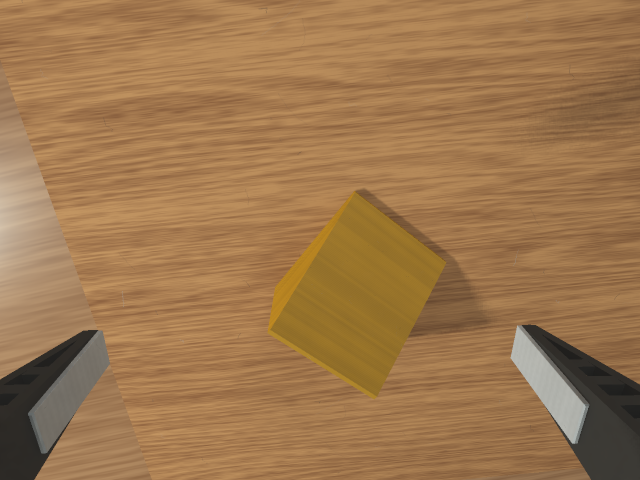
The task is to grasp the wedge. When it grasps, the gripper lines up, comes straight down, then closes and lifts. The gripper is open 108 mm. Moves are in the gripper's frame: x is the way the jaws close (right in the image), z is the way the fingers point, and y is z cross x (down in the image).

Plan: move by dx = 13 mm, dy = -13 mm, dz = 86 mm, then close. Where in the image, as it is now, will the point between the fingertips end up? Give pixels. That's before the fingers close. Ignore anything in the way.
[340, 204]

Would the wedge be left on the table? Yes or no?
Yes
